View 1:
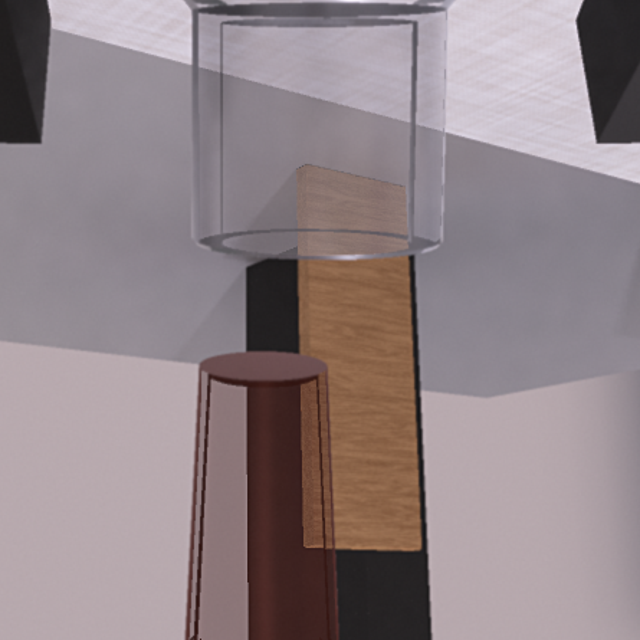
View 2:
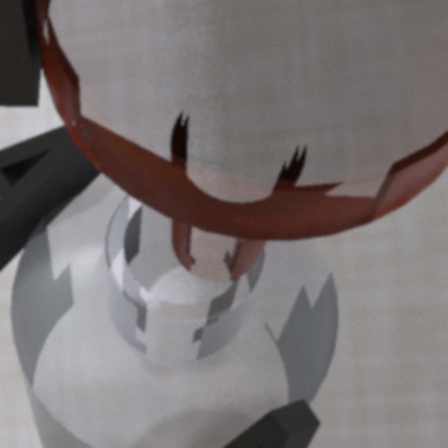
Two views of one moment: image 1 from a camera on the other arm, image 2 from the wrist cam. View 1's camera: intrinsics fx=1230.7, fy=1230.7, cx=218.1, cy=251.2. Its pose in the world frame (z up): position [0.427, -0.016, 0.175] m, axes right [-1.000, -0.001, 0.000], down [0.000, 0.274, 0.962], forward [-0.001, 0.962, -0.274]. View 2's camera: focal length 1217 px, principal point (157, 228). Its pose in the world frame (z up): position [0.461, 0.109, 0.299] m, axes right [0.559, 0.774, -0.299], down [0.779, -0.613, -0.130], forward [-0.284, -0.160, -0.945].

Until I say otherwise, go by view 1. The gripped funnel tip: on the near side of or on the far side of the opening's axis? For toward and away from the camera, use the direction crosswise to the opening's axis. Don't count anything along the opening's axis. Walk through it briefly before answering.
View 1: tip at (263, 365), opening at (316, 242)
View 2: tip at (217, 238), opening at (185, 245)
Let g be the gap along the axis, d the offset away from view 1's camera, and s the offset to the right in view 1
s ≈ -4.5 mm
In view 1 it looks 10.8 mm out along the axis: 0.99 g - 0.13 d = 10.8
In view 2 it looks 1.4 mm out along the axis: 0.36 g + 0.68 d + 0.64 s = 1.4
Solving: g = 11.0 mm, d = 0.5 mm
=> far side

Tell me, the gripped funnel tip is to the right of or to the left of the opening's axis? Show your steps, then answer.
Tip at (263, 365), opening at (316, 242)
Gap along the axis ≈ 10.9 mm
Pushed straight in, it lands at (263, 241)
Its miss has a component of 52.6 px left
Scale that way ≈ 11.65 px/mm
Offset = 52.6 / 11.65 = 4.5 mm
=> left

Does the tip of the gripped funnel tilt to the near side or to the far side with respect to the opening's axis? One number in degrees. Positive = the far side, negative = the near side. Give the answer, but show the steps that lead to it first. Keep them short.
Tip at (263, 365)
20 mm back along its center line: (262, 583)
If it were straight, that would be at (262, 583)
The difference has a component of 0.0 px to the far side
At about 4.48 px/mm, that's 0.0 / 4.48 = 0.0 mm
Its rear end leans asin(0.0 / 20) = 0° that way
=> 0

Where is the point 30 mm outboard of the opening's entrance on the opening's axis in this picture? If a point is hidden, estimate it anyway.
(312, 577)

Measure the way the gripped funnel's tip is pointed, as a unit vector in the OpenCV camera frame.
[0.00, -0.99, -0.14]

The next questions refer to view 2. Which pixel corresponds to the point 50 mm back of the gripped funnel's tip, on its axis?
(265, 27)

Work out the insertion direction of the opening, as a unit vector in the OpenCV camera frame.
[-0.04, 0.37, 0.93]

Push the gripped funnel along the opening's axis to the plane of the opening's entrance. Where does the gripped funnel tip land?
(210, 268)

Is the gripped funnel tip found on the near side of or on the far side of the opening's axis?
near side

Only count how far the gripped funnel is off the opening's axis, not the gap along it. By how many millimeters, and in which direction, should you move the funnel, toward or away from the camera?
2.5 mm away from the camera
